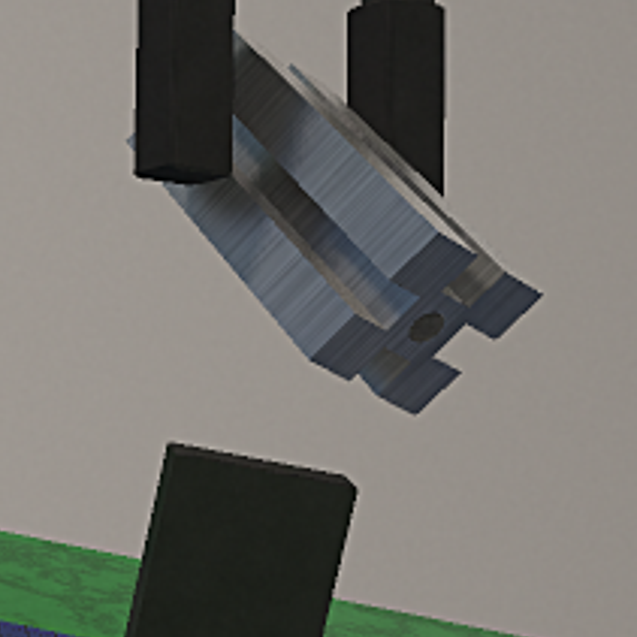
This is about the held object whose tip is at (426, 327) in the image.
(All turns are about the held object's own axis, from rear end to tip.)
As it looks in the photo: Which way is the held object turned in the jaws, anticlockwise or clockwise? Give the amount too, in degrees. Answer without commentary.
Clockwise, 18.3°
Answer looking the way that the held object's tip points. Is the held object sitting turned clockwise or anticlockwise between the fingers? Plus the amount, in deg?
Anticlockwise, 18.3°
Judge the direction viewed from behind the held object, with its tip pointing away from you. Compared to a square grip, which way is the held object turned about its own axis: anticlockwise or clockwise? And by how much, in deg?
Anticlockwise, 18.3°
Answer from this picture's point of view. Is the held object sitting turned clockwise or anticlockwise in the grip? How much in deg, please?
Clockwise, 18.3°
